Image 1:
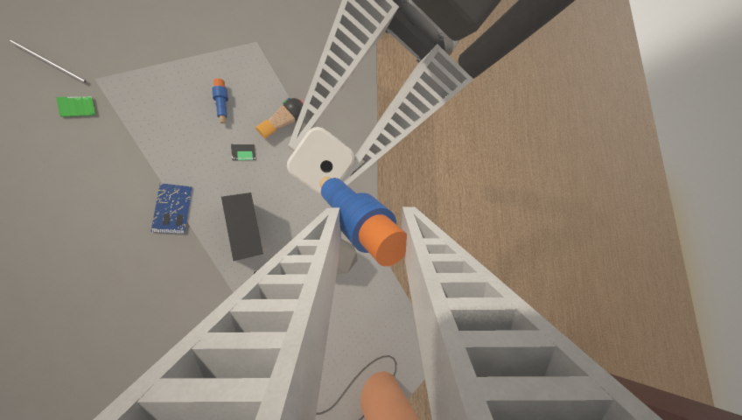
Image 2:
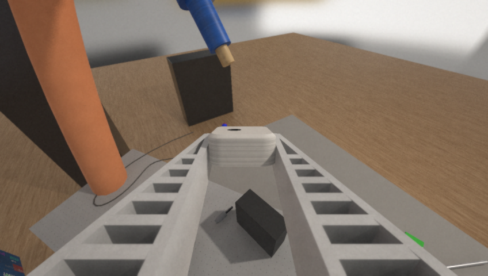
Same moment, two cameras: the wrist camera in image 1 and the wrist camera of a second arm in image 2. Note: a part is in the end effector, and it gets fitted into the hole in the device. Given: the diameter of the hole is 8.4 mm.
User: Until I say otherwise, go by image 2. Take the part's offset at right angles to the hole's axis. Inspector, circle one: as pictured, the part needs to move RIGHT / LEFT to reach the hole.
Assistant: Right
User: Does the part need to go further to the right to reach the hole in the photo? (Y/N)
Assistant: Y
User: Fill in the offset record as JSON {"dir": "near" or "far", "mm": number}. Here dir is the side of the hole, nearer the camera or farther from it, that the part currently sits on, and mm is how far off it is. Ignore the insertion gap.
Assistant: {"dir": "far", "mm": 2.5}
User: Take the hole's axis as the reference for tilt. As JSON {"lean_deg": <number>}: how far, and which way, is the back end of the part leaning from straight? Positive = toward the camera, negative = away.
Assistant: {"lean_deg": 3.3}
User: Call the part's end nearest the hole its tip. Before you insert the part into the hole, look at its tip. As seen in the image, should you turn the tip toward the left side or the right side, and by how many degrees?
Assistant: The left side, 27.0 degrees
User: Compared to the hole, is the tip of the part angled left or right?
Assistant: Right.
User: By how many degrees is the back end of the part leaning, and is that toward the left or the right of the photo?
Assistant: 27.0°, toward the left.
